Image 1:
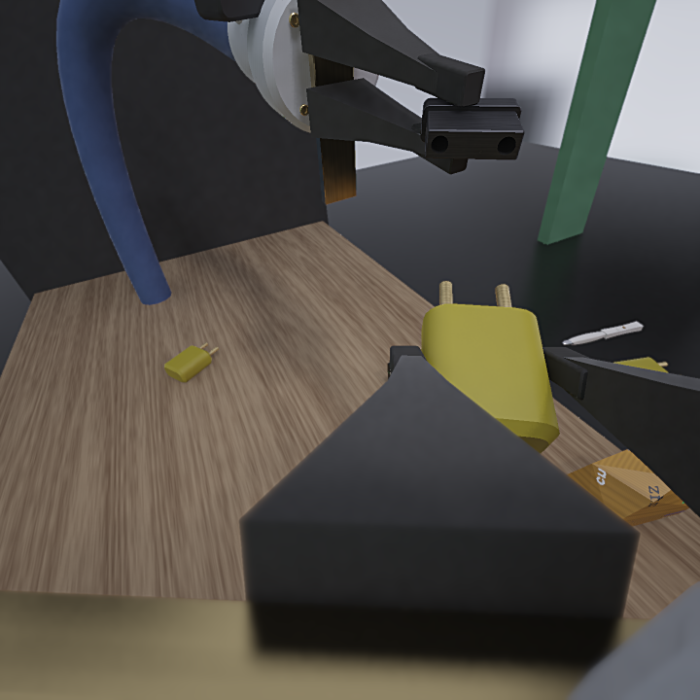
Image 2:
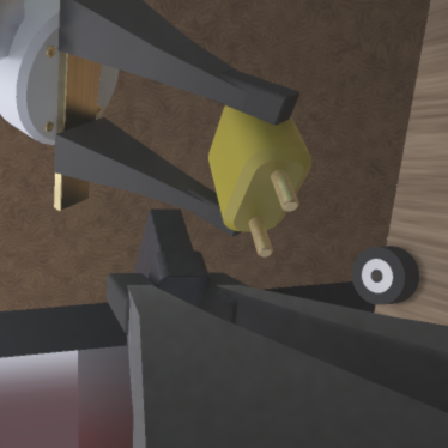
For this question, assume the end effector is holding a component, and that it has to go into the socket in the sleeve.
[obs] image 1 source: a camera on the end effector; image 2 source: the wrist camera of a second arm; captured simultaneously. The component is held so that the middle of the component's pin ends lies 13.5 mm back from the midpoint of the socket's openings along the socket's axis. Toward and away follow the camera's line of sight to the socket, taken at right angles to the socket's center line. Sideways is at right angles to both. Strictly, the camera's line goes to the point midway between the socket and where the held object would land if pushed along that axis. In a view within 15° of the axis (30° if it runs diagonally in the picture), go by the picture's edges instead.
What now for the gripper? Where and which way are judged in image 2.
Tilt the component's rear end 5 deg left and 3 deg toward the camera, pivoting on its tip. Move the component 31.6 mm left and 26.7 mm toward the camera. Then push it straight in.

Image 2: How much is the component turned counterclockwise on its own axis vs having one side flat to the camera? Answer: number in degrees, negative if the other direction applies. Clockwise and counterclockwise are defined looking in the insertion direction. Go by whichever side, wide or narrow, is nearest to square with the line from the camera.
33
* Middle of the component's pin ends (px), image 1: (473, 286)
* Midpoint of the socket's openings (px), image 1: (472, 145)
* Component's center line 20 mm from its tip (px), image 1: (477, 331)
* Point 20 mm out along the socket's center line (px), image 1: (478, 175)
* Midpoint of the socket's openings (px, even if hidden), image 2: (154, 245)
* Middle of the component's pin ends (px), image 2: (277, 231)
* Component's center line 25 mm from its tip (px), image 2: (260, 180)
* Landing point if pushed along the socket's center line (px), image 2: (294, 264)
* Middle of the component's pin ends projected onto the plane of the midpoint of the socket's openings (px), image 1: (470, 263)

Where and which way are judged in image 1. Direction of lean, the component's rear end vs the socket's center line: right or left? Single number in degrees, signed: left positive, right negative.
1

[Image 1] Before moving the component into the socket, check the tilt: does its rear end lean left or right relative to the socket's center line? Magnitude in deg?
Left, 1 deg

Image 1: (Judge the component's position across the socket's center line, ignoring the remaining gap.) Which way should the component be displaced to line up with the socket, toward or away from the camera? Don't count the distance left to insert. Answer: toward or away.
toward

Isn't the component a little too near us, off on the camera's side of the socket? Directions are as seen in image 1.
No
